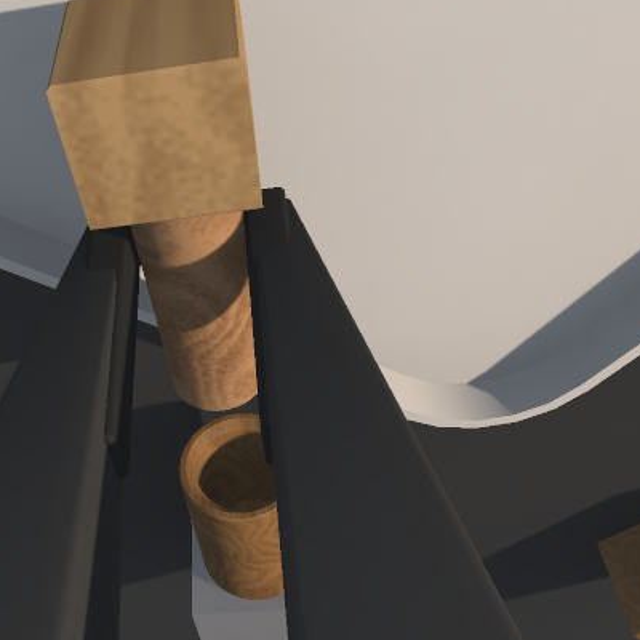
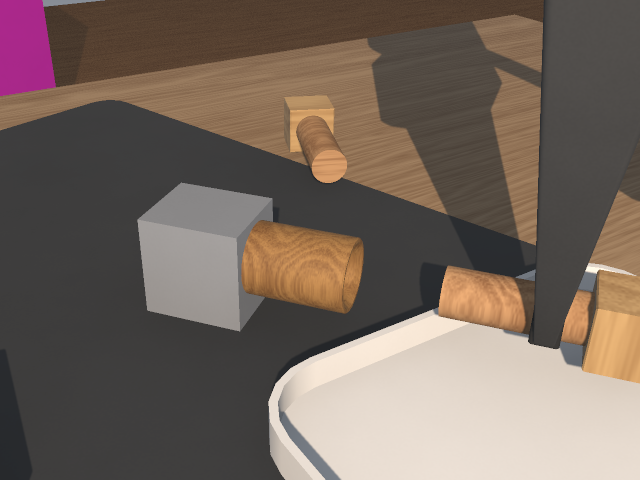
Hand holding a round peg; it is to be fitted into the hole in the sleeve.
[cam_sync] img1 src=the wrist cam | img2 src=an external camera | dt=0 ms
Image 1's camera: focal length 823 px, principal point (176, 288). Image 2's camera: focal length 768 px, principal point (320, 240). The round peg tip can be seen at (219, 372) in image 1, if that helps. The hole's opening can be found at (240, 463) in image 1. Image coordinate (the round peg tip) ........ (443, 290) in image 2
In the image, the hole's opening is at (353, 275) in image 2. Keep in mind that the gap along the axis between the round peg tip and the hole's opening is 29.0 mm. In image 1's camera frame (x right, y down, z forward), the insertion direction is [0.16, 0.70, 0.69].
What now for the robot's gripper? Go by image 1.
It's lined up and straight, so guide it straight in.
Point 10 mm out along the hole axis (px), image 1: (234, 433)
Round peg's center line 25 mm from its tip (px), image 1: (197, 267)
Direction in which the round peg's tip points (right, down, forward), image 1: [0.17, 0.71, 0.69]
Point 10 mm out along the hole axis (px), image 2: (383, 281)
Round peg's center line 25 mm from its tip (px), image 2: (526, 306)
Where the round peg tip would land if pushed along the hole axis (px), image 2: (353, 273)
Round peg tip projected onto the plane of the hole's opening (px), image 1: (238, 466)
